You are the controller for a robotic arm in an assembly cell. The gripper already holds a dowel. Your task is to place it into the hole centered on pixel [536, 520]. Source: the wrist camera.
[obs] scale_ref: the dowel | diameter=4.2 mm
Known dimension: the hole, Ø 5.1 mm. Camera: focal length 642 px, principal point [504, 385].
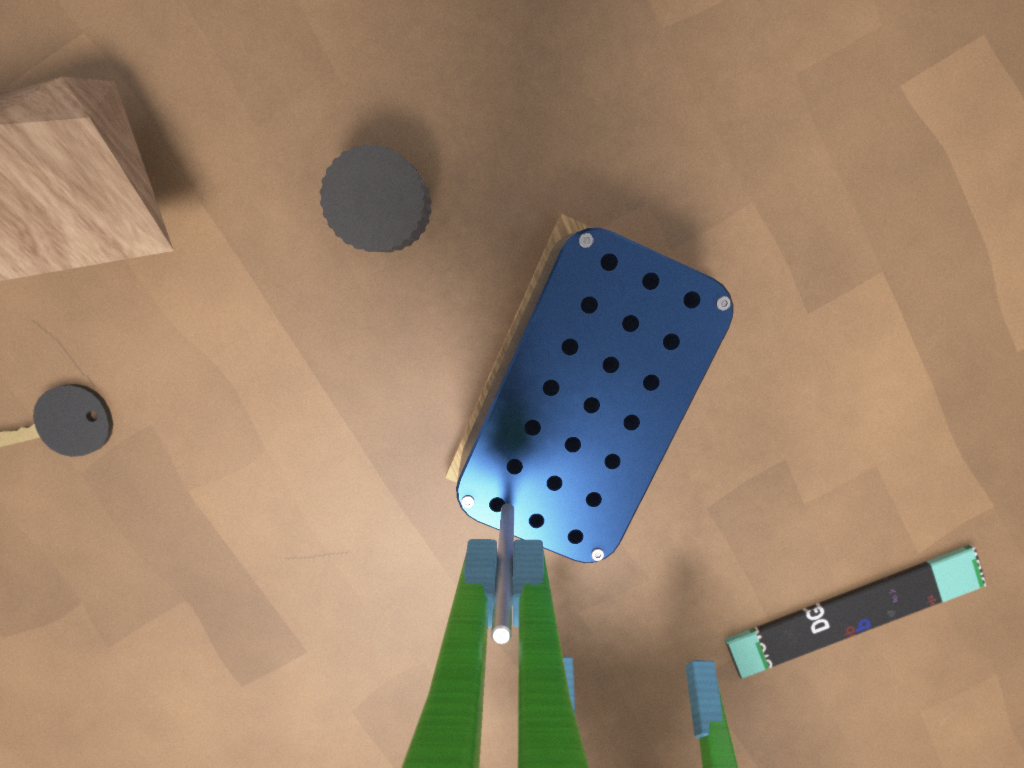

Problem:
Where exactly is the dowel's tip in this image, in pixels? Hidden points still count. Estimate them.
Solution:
[507, 509]

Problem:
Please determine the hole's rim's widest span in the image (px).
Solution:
16 px

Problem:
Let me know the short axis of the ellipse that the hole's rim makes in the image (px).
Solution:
15 px

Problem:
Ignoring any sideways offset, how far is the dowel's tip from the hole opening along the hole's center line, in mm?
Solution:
0.2 mm

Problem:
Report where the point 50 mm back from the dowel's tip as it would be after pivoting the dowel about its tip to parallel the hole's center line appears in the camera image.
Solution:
[512, 591]

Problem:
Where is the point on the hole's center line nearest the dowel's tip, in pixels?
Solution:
[536, 521]

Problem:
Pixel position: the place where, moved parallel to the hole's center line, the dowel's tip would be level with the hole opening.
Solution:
[507, 508]

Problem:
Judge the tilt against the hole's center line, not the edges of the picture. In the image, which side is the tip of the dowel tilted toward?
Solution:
Right

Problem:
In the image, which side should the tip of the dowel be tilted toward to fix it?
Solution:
Left

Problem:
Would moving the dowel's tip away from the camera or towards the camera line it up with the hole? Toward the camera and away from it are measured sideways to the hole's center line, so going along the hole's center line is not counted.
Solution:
Away

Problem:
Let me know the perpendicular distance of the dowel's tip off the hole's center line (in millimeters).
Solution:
9.9 mm
